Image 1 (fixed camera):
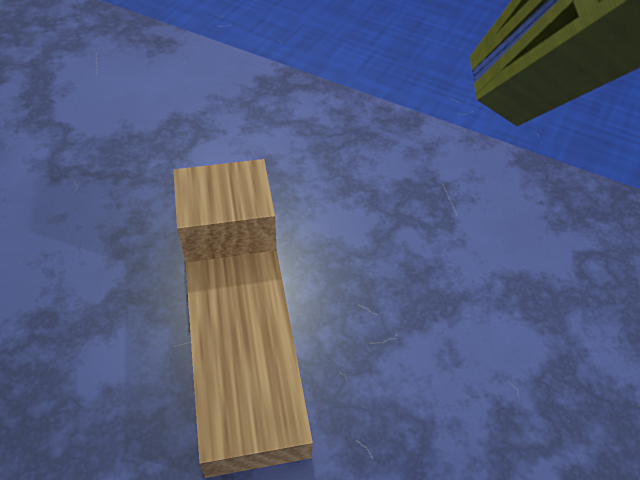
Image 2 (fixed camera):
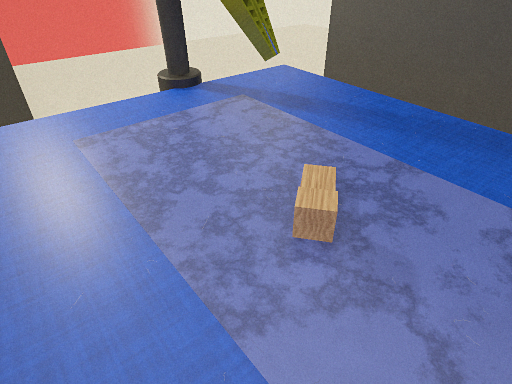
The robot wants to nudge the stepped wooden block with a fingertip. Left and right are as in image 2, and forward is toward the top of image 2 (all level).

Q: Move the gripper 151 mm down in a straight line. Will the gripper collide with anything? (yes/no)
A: yes
